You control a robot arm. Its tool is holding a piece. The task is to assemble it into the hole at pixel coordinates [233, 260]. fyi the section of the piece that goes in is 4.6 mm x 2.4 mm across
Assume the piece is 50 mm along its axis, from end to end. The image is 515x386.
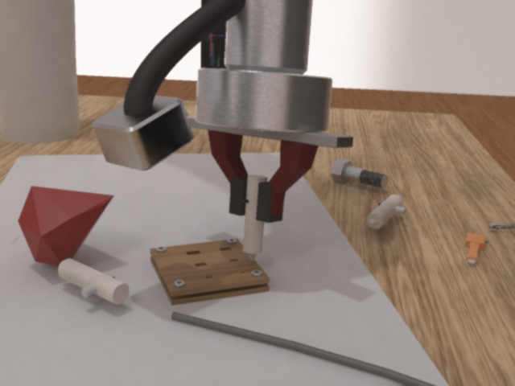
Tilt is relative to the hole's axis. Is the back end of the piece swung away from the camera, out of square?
Yes

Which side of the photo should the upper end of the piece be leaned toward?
The left.

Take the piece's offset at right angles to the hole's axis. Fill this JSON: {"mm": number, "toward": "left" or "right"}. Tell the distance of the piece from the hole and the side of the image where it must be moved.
{"mm": 10.5, "toward": "left"}

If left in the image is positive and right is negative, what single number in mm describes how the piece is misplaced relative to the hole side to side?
-10.5 mm
